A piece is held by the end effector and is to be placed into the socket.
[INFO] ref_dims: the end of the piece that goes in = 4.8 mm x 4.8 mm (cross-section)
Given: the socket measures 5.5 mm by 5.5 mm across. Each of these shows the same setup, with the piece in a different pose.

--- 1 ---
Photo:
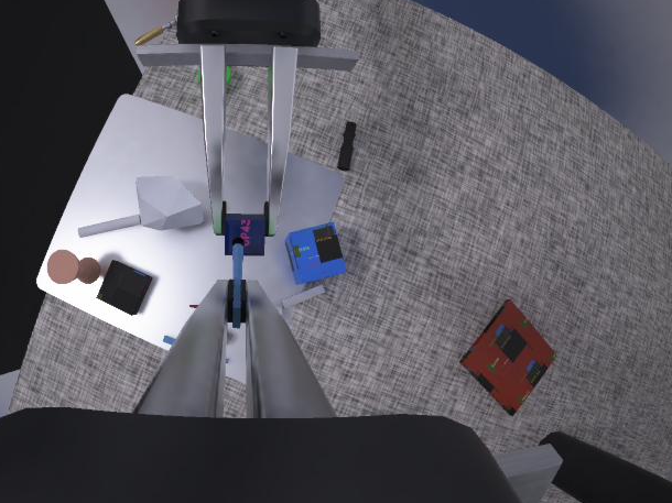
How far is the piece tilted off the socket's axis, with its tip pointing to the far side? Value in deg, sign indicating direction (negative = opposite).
0.0
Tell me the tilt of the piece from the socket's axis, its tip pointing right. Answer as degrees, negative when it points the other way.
0.0
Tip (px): (238, 248)
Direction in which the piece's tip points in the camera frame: [0.01, -0.32, 0.95]

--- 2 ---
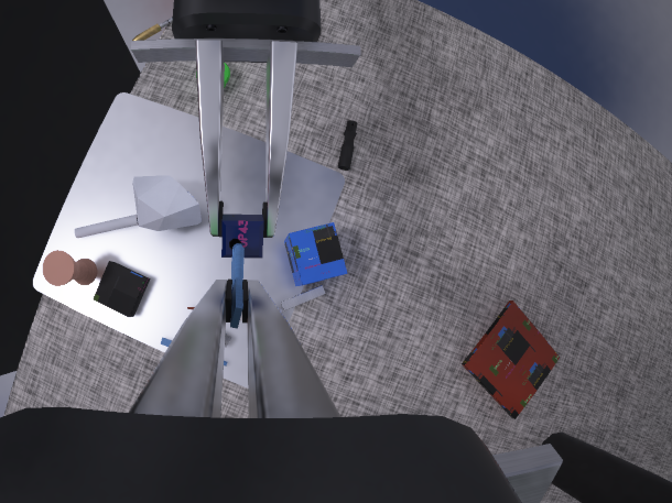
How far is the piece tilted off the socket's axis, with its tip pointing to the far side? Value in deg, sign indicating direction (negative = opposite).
0.0
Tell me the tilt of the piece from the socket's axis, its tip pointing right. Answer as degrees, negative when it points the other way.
0.0
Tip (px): (238, 248)
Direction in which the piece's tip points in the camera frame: [0.01, -0.32, 0.95]

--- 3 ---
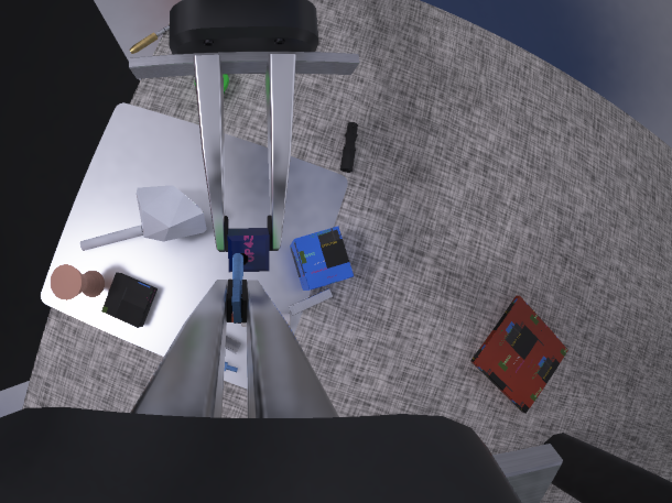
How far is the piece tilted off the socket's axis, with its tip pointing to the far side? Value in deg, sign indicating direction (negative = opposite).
5.2
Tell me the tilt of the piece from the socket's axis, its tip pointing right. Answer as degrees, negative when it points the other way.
0.1
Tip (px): (238, 258)
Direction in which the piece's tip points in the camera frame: [0.01, -0.23, 0.97]

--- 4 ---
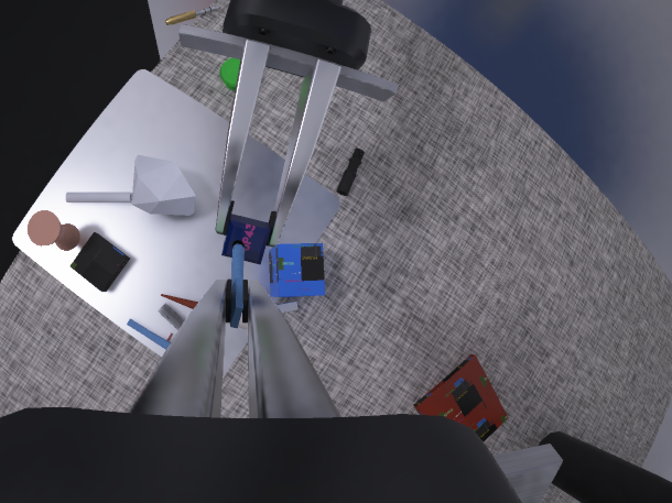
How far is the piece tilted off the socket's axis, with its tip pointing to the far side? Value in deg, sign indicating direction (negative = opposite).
0.1
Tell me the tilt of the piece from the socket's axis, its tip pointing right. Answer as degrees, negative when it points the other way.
0.0
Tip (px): (238, 248)
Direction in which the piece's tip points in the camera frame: [0.01, -0.32, 0.95]
